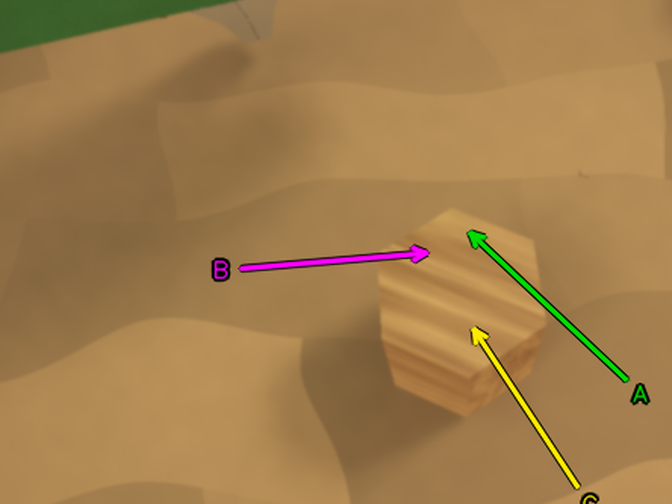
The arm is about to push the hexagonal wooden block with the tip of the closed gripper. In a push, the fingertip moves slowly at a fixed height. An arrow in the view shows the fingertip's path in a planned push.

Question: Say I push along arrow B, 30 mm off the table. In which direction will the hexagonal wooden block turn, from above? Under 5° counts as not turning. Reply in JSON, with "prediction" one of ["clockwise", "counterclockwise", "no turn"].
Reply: {"prediction": "clockwise"}
